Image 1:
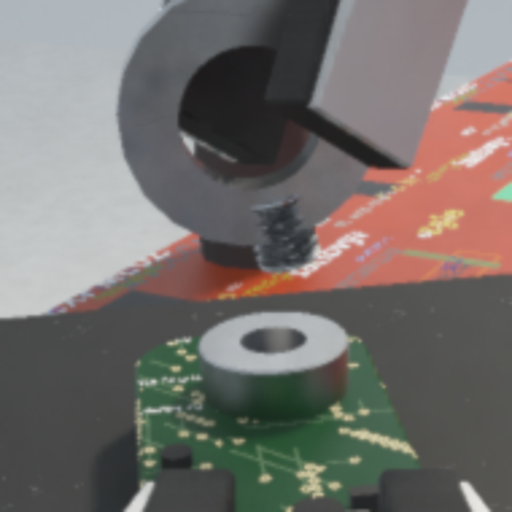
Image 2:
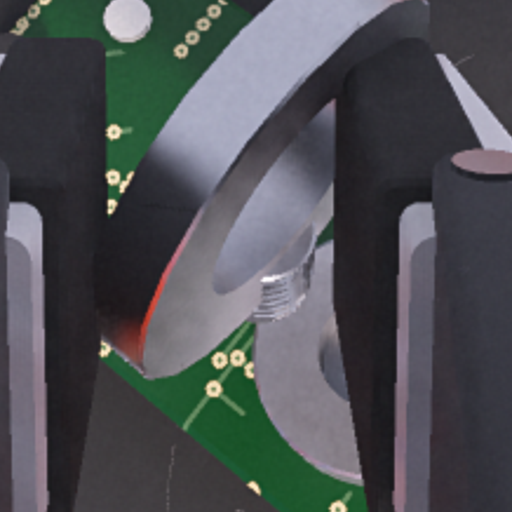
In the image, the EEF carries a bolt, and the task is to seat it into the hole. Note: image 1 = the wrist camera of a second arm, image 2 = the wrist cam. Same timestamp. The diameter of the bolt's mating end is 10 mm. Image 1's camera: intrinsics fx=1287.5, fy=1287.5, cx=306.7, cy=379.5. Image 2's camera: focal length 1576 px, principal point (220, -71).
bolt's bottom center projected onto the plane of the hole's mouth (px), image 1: (296, 364)
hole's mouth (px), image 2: (372, 352)
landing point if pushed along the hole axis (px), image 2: (279, 309)
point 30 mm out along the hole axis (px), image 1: (263, 164)
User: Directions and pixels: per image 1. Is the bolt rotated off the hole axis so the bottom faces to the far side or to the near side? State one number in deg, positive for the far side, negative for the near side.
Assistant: 1
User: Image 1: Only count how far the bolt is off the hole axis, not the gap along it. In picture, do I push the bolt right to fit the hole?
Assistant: No
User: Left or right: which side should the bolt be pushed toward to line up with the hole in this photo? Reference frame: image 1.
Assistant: left
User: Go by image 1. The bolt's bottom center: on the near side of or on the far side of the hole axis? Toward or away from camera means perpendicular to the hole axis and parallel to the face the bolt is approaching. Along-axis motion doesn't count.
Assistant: near side
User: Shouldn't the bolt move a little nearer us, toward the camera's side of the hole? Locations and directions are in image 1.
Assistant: No
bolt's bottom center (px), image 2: (259, 274)
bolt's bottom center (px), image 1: (291, 260)
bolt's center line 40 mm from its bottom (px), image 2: (271, 72)
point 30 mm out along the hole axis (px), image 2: (353, 295)
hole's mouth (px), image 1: (273, 340)
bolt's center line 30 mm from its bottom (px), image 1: (236, 71)
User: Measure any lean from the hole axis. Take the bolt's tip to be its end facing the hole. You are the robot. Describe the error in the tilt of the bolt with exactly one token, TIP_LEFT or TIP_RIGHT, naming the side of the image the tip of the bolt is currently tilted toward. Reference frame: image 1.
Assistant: TIP_RIGHT
